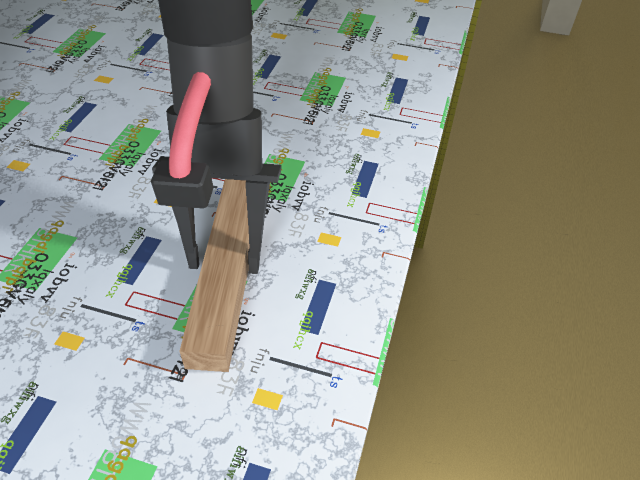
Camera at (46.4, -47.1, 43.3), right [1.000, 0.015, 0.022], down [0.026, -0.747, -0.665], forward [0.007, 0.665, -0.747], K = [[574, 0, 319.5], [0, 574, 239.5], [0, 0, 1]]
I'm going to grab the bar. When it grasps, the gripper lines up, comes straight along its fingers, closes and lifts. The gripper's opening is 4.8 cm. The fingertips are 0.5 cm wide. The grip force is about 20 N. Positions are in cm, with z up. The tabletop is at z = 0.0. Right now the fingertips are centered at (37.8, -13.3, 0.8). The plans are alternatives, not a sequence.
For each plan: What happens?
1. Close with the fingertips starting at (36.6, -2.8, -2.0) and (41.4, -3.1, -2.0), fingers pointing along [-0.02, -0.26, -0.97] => A finger hits the table on the way in.
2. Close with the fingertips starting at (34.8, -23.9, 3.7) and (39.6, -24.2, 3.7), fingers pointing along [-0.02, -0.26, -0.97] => The fingers miss it, and close on air.
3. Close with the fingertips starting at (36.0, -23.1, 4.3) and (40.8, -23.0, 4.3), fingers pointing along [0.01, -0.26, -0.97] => The fingers miss it, and close on air.
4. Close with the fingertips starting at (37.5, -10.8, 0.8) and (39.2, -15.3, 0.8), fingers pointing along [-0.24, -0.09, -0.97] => A finger hits the bar on the way in.
